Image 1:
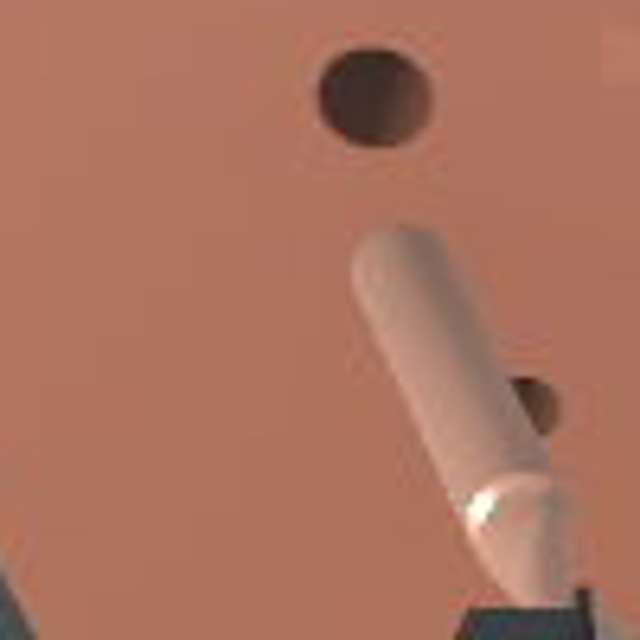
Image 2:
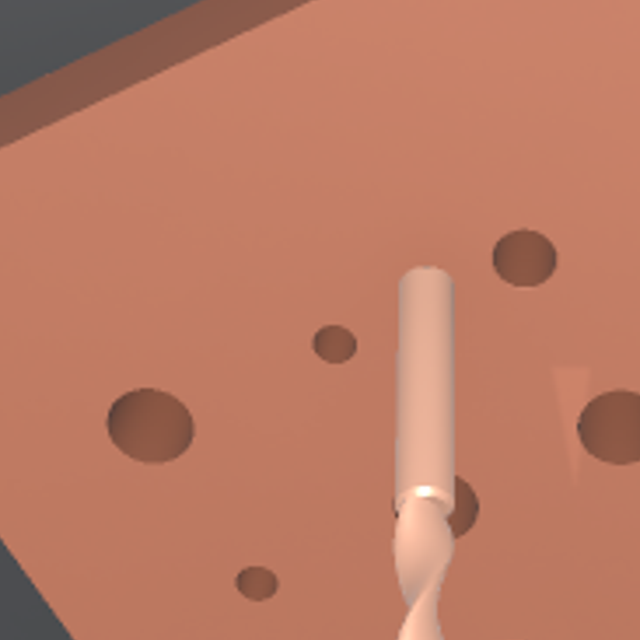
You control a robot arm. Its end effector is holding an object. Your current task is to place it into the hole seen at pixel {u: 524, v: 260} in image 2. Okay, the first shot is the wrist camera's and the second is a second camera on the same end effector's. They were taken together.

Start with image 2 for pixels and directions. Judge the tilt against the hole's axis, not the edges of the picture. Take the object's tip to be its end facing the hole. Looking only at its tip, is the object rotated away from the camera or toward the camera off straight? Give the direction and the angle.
Toward the camera, 20°

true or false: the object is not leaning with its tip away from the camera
true

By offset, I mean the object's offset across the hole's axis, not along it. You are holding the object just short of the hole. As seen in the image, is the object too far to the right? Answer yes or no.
No

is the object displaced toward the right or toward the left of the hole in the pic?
toward the left

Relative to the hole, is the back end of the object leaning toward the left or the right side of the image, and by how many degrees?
Toward the right side, 6 degrees

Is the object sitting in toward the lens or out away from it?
out

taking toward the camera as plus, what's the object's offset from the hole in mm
-3.1 mm

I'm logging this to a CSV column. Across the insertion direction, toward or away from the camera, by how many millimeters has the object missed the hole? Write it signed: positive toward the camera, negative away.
-3.1
